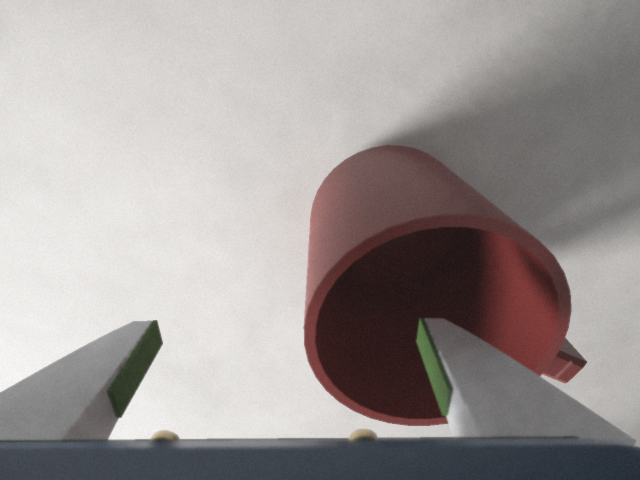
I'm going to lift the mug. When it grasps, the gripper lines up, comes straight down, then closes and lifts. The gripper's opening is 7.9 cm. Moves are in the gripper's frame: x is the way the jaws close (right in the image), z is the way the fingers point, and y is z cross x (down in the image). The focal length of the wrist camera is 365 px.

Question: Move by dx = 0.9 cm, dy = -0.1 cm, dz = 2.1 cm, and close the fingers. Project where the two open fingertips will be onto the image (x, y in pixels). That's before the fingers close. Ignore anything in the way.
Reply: (209, 289) and (430, 288)

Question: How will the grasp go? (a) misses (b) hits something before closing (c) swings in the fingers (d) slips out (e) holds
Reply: e
